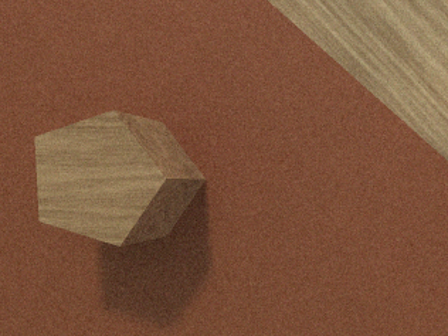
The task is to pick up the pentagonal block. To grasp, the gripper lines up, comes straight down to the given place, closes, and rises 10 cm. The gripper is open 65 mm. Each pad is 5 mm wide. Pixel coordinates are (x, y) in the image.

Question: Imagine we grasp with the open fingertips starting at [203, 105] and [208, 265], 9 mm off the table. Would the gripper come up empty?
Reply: Yes
